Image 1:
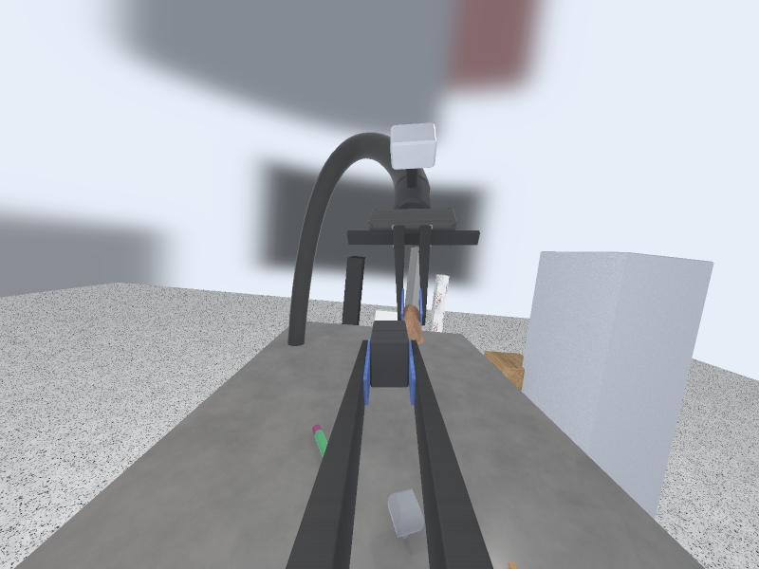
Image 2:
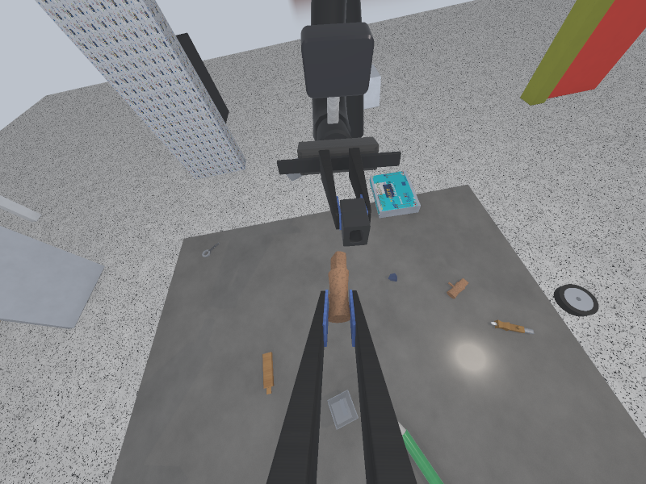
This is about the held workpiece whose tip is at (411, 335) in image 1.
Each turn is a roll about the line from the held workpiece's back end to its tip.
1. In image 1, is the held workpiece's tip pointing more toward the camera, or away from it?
Toward

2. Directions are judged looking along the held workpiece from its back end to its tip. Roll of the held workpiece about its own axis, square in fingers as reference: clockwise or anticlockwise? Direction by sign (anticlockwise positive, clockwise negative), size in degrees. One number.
-23

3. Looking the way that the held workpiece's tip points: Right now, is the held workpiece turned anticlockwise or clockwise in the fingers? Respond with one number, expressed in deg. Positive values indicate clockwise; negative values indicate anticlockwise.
23
